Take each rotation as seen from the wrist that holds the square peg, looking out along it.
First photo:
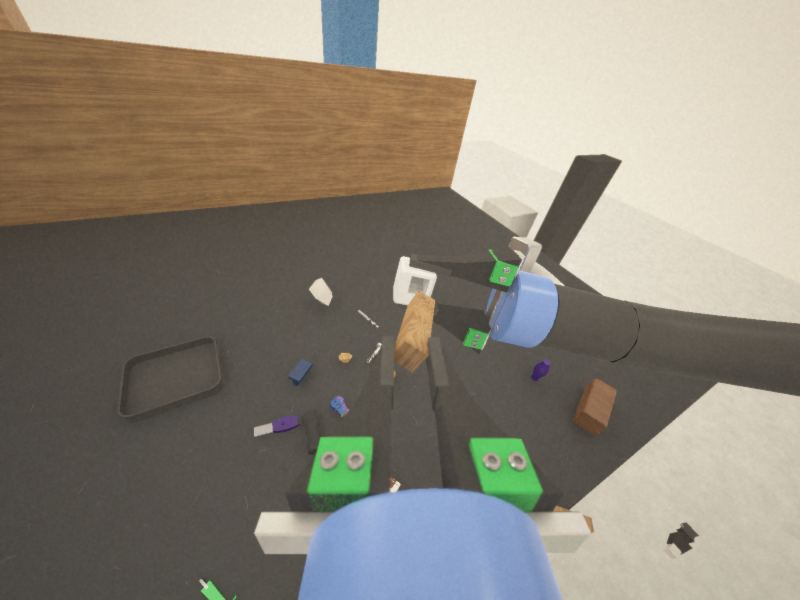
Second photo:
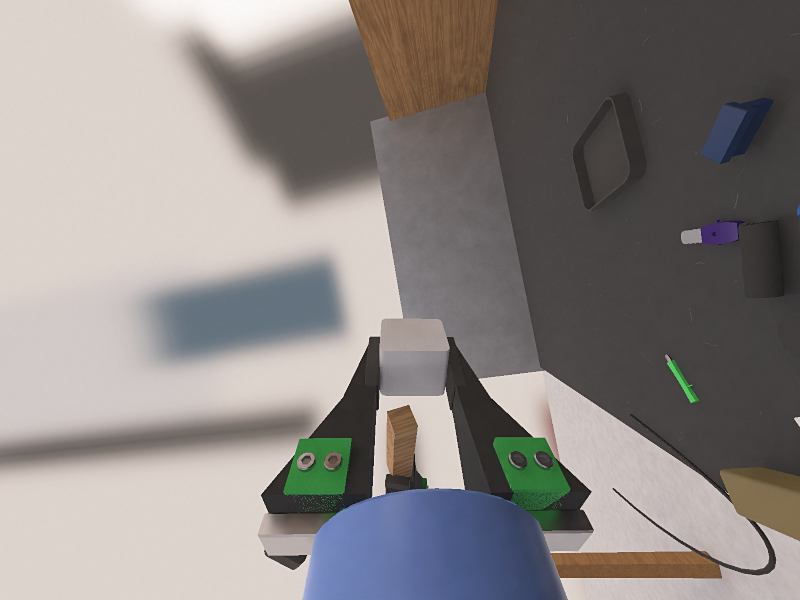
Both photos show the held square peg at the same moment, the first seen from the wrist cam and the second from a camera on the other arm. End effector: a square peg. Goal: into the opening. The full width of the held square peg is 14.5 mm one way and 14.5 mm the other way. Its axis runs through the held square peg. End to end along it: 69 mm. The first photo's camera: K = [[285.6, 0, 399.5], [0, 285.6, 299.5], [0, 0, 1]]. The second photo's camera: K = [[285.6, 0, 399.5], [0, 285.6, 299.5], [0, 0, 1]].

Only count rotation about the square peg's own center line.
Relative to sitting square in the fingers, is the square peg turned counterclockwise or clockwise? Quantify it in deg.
30.2° clockwise

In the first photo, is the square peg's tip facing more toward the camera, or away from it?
away

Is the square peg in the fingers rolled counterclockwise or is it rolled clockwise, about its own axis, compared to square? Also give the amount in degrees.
30.2° clockwise
